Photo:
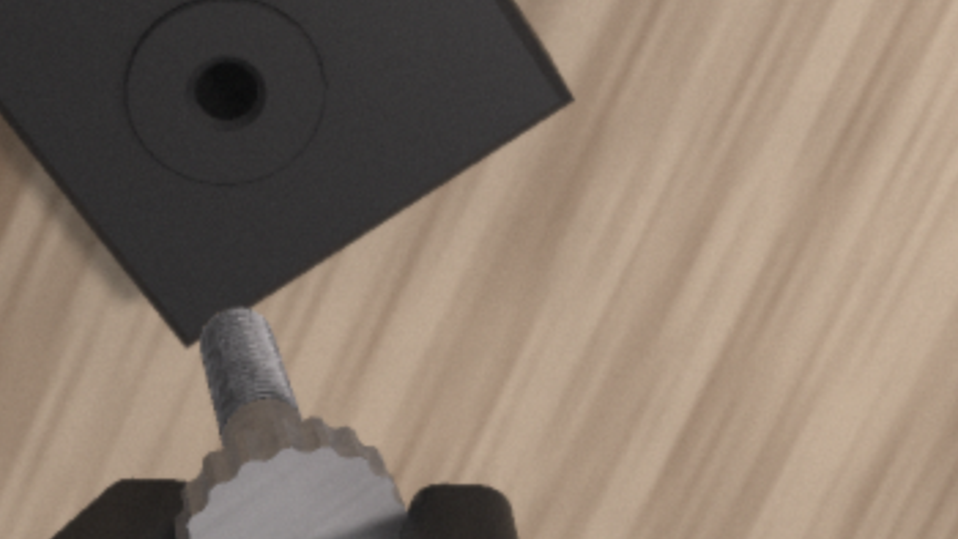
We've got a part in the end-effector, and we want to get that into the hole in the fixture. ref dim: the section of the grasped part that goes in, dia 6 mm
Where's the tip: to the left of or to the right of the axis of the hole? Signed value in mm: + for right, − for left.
2
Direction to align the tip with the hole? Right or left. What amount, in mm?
2 mm left
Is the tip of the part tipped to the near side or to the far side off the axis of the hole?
Far side
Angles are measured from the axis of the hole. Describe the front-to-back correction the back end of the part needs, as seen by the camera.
Leaning away from the camera
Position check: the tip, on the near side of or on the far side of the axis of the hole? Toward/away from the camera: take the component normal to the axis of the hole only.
Far side
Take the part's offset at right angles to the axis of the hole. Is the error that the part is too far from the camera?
Yes
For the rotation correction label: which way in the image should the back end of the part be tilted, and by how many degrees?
Left, 6.9°
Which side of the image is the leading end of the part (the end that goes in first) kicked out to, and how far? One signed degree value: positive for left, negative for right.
6.9°
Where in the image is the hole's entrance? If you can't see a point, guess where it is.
(226, 94)
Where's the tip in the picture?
(236, 340)
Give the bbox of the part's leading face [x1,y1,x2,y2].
[199, 306, 272, 373]
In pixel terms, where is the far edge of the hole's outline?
(224, 123)
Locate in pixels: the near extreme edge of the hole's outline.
(227, 64)
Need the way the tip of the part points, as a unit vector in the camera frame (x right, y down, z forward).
[-0.34, -0.23, 0.91]
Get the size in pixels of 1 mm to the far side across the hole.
8.4
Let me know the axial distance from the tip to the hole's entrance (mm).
65
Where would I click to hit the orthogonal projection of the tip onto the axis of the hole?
(208, 325)
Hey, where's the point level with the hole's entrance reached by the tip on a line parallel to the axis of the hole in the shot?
(245, 105)
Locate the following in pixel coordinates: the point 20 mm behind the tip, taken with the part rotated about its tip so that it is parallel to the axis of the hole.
(231, 457)
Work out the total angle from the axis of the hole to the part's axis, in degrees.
7.2
